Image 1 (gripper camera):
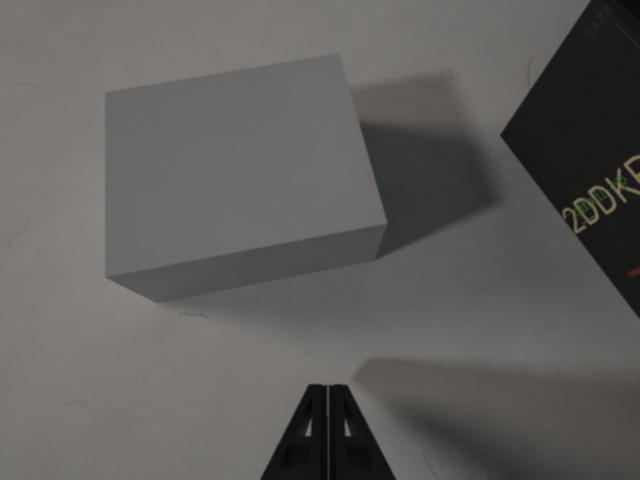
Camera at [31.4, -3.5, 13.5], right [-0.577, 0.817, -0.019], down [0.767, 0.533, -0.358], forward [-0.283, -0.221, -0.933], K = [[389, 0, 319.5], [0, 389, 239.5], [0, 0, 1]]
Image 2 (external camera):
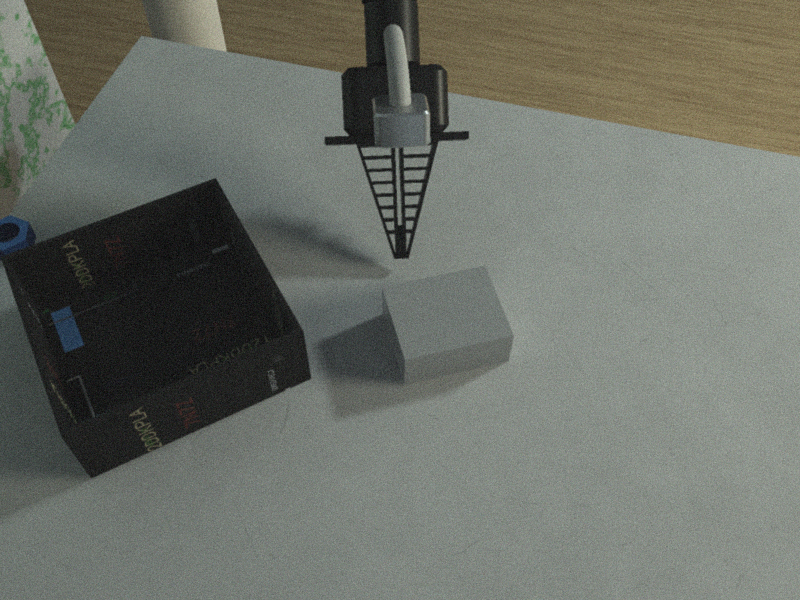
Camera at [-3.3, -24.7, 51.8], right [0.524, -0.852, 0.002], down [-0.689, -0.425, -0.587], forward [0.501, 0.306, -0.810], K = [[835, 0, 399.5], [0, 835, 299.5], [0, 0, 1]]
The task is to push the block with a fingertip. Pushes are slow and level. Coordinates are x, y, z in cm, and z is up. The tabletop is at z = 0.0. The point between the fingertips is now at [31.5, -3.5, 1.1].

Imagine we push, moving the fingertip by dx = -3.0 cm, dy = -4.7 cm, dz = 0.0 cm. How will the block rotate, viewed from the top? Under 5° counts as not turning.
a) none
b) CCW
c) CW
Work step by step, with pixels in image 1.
The push goes from [328, 391] to [266, 231].
In image 1, it goes mostly up.
The center of mass is at [246, 180]. Projected to the push's height, it's at [249, 189].
The push's line passes through the center of mass.
Pushing up, through the center of mass, slides it with almost no turn.
Answer: a

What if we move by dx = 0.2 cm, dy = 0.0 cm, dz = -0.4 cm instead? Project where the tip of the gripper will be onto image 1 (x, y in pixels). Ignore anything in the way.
[323, 398]

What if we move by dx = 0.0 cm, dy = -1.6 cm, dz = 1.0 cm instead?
[280, 356]
